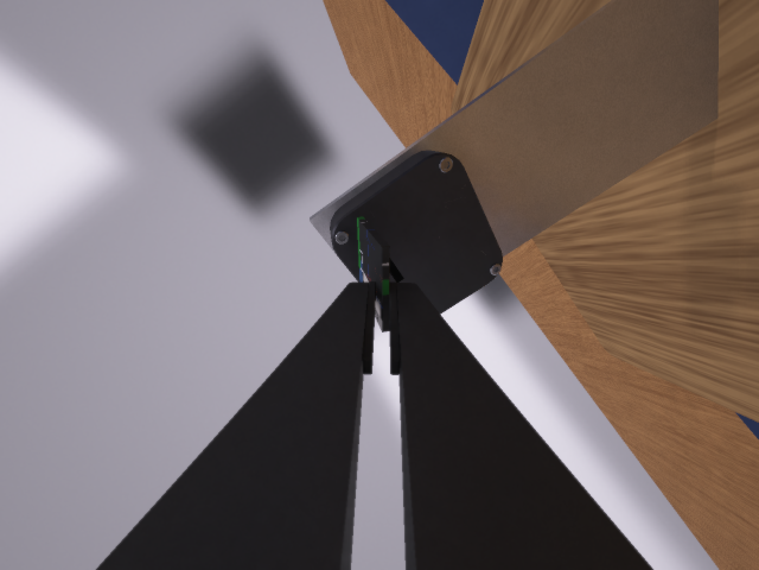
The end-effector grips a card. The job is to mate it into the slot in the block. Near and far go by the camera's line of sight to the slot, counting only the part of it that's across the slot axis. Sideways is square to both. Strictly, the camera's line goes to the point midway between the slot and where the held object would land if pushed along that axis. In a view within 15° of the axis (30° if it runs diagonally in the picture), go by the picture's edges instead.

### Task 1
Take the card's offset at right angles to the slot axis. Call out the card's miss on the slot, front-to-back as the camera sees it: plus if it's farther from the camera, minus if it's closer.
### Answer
-6.4 mm
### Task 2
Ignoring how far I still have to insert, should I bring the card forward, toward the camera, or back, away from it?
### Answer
I should bring it back.
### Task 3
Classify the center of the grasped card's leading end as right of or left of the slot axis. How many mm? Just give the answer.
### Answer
Left, 6.5 mm
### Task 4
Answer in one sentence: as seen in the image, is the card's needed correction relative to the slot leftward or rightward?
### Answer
Its needed correction is rightward.
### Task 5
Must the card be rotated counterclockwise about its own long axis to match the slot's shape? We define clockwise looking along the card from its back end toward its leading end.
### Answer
Yes
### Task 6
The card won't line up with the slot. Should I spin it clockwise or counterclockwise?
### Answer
Spin it 32° counterclockwise.
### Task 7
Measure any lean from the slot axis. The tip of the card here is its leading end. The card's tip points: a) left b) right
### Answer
a
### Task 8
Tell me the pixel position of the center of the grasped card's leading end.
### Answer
(361, 251)
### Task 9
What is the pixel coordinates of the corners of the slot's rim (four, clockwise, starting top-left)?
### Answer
(360, 231), (368, 226), (404, 278), (397, 283)
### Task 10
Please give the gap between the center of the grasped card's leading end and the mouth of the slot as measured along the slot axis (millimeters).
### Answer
2.8 mm
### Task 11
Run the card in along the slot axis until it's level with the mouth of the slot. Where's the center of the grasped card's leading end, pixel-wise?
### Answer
(360, 248)
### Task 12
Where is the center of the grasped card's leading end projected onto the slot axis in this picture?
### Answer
(385, 259)
